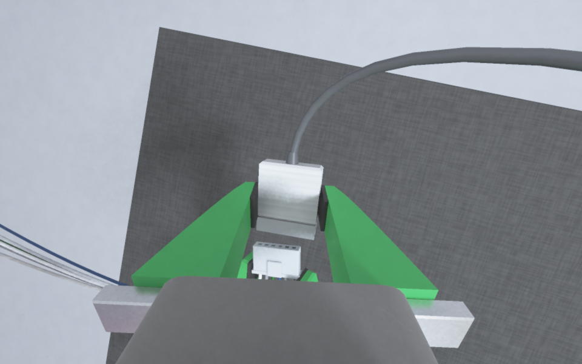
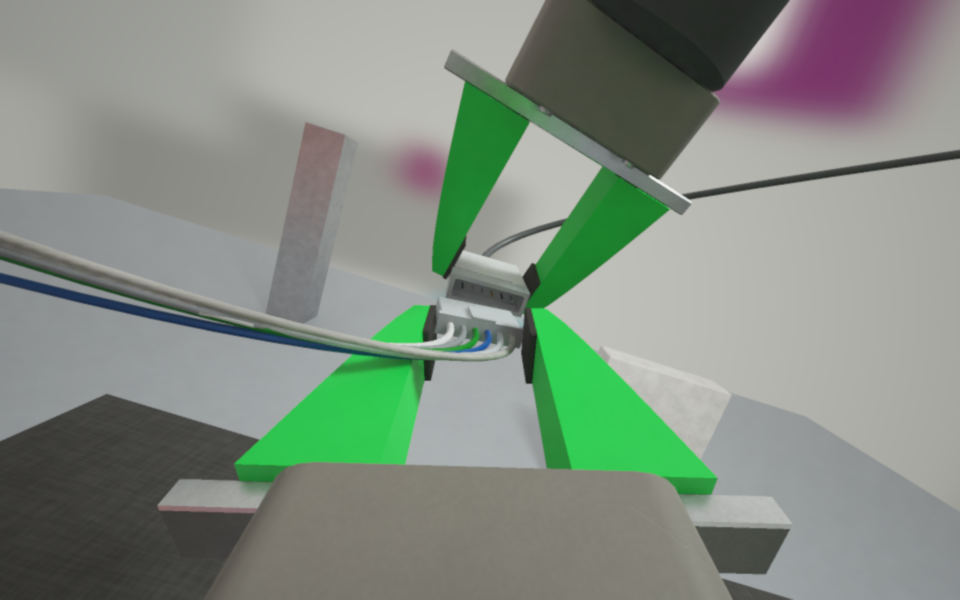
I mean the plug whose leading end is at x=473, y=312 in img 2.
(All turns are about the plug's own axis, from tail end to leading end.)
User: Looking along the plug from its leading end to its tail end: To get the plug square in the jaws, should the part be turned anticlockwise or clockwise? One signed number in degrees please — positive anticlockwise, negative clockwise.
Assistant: -14
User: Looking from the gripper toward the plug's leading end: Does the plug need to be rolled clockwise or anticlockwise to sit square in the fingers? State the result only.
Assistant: Anticlockwise
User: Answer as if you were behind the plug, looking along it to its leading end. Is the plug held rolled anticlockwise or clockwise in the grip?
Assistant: Clockwise
